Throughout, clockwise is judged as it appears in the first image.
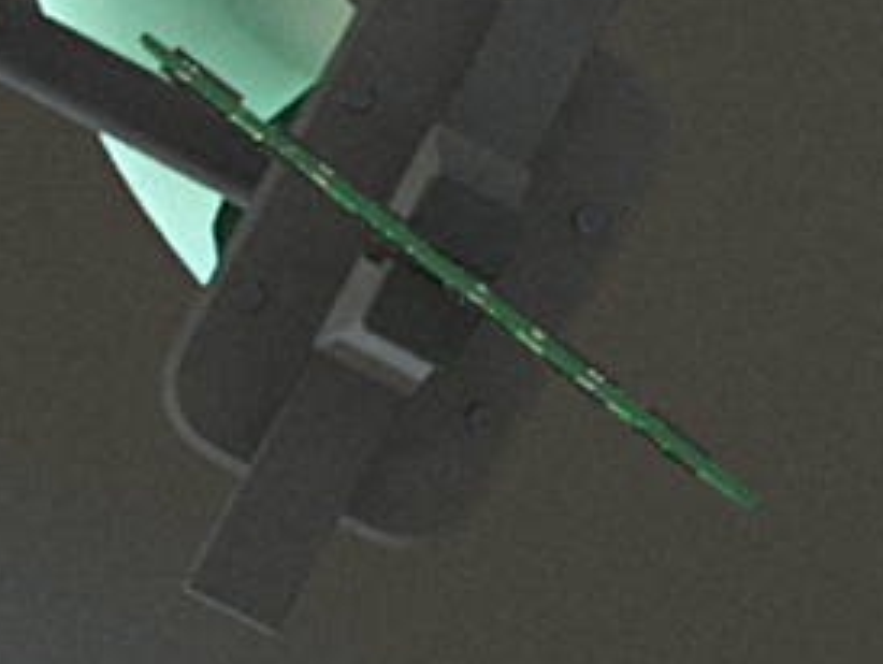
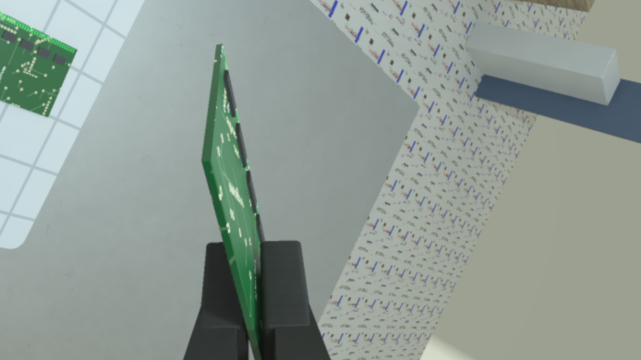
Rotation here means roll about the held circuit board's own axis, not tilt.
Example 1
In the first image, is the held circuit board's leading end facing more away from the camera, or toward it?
toward
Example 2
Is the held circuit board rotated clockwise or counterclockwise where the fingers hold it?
clockwise
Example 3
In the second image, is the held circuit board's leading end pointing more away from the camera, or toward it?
away
